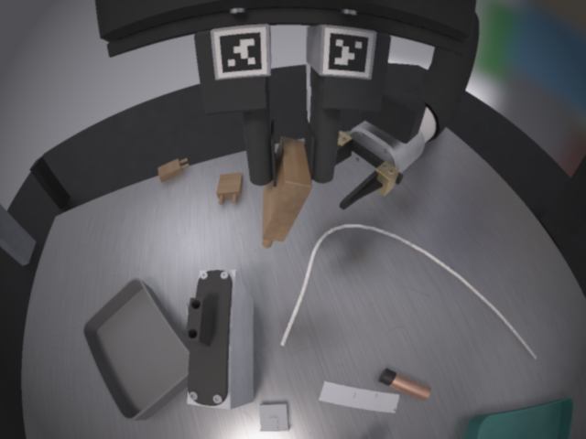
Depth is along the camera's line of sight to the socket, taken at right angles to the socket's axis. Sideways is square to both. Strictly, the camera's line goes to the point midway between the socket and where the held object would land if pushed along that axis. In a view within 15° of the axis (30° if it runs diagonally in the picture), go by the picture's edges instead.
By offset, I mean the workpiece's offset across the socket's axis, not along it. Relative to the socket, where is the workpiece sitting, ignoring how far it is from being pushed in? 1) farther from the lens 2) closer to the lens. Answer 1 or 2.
1
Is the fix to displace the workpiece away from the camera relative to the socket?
No
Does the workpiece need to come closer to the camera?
Yes.
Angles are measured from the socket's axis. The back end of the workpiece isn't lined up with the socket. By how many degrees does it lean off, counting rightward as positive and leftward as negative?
+17°
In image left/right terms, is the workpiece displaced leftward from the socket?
No
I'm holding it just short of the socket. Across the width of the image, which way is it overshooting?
To the right.
